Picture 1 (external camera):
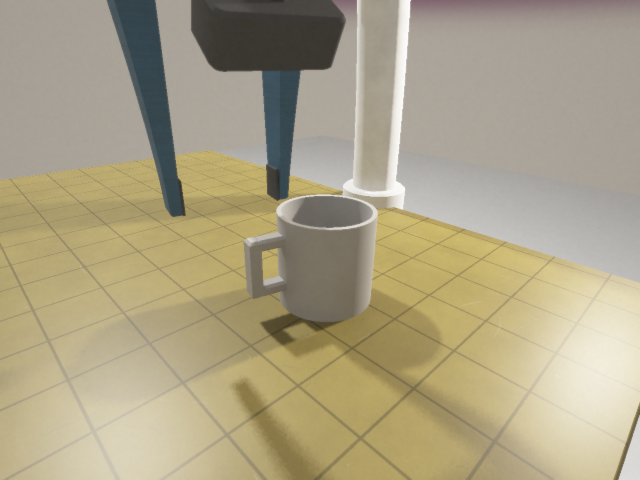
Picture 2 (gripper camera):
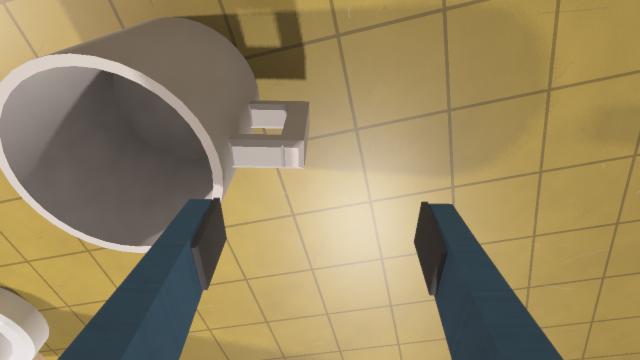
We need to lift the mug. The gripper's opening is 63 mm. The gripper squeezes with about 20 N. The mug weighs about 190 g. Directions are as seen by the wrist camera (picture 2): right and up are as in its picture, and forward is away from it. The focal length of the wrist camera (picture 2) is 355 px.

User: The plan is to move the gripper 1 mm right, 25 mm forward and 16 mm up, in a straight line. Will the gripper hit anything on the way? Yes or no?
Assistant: Yes

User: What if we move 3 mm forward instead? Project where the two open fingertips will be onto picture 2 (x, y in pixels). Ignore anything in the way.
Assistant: (225, 217) and (413, 220)
